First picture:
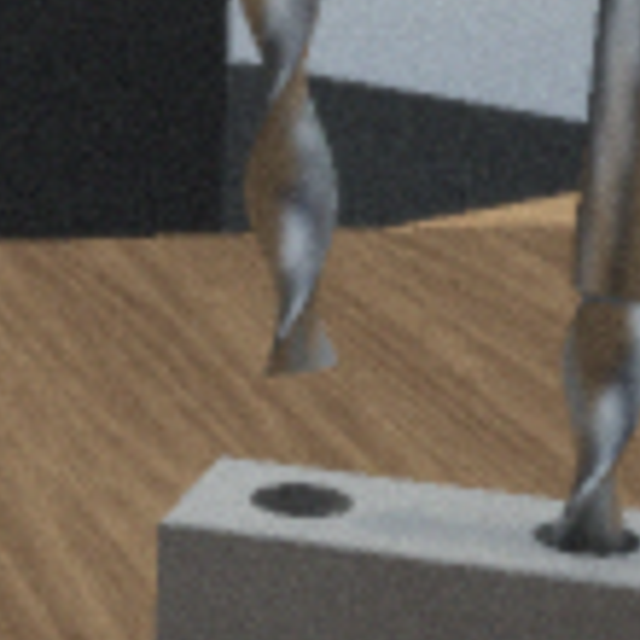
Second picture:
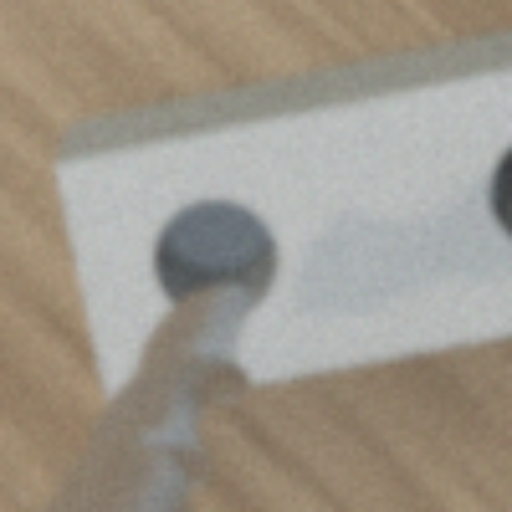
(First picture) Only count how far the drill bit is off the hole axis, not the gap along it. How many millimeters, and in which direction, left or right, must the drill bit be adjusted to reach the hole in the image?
1.1 mm, right
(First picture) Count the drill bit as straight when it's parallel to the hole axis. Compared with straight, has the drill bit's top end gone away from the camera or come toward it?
Away
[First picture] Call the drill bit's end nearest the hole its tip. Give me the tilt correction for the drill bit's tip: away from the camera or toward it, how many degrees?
Away from the camera, 3°
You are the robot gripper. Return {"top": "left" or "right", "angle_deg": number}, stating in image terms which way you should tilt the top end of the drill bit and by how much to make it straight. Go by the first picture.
{"top": "right", "angle_deg": 6}
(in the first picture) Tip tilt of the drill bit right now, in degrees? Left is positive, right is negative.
-6°
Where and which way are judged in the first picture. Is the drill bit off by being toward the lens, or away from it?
Toward the lens, 2.8 mm.
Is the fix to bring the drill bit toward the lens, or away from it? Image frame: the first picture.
Away from the lens, 2.8 mm.
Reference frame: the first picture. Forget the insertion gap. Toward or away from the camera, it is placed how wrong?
Too much toward the camera
